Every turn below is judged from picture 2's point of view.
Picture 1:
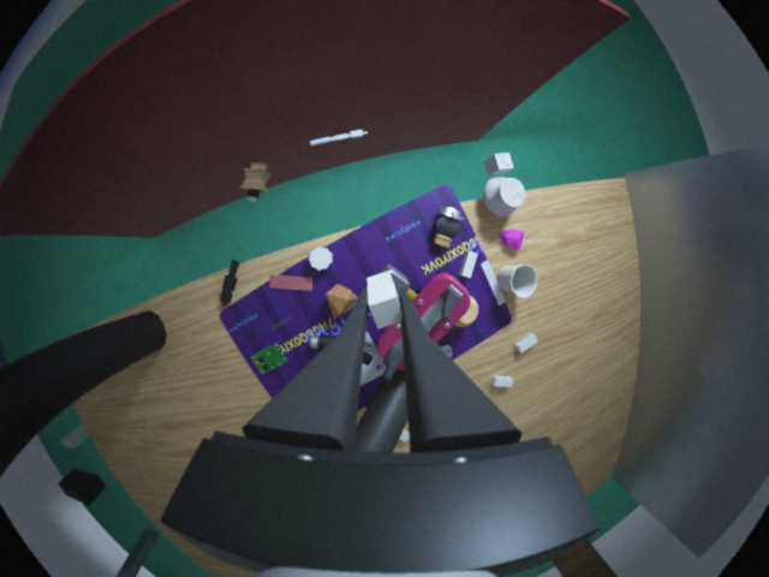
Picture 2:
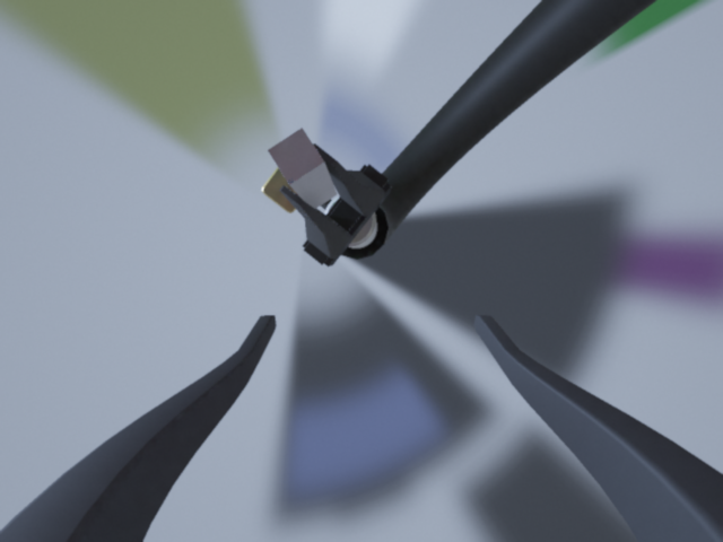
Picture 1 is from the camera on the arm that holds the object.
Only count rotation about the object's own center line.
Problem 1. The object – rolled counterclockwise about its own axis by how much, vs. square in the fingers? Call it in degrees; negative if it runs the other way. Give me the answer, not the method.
-19
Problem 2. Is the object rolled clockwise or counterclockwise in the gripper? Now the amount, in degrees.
19 degrees clockwise
